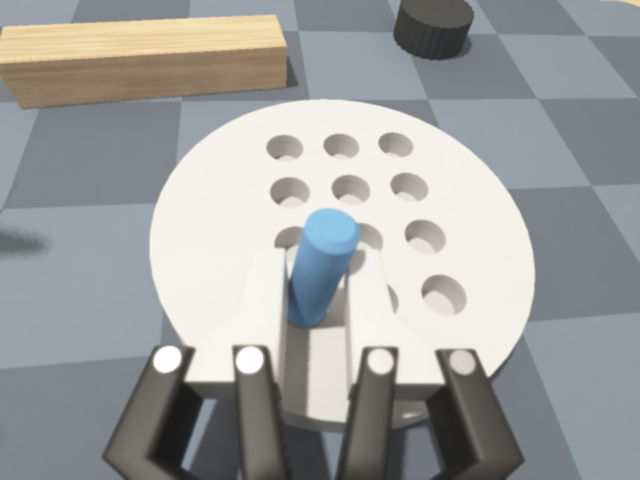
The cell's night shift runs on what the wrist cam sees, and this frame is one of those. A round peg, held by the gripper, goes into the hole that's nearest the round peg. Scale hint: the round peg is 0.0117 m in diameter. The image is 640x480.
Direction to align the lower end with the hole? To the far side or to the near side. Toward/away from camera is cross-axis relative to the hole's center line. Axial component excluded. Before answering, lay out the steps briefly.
Lower end at [303, 308], hole at [303, 306]
Gap along the axis ≈ 0.6 mm
Pushed straight in, it lands at [303, 309]
Its miss has a component of 3.6 px to the near side
Scale that way ≈ 3.39 px/mm
Offset = 3.6 / 3.39 = 1.1 mm
So: Far side
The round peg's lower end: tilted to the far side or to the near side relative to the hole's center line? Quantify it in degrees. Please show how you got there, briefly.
If it were straight, the round peg would be seen about 25° from end-on
It's seen about 28° from end-on
Its rear end leans 28 - 25 = 3° to the far side, so its lower end points to the near side
So: Near side, 3°
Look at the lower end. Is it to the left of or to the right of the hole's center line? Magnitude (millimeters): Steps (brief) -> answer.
Lower end at [303, 308], hole at [303, 306]
Gap along the axis ≈ 0.6 mm
Pushed straight in, it lands at [303, 309]
Its miss has a component of 0.6 px right
Scale that way ≈ 3.68 px/mm
Offset = 0.6 / 3.68 = 0.2 mm
So: Right, 0.2 mm
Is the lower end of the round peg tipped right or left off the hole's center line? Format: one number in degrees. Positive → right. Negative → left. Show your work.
Lower end at [303, 308]
30 mm back along its center line: [327, 245]
If it were straight, that would be at [311, 249]
The difference has a component of 15.2 px right
At about 4.72 px/mm, that's 15.2 / 4.72 = 3.2 mm
Its rear end leans asin(3.2 / 30) = 6° that way, so its lower end points left
So: -6
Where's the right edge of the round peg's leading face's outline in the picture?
[318, 311]
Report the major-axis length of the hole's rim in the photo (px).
49 px
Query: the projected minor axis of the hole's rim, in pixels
44 px
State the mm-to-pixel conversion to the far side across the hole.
3.4
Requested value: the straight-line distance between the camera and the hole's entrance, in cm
11.6 cm
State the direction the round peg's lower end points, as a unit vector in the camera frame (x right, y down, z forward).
[-0.20, 0.58, 0.79]
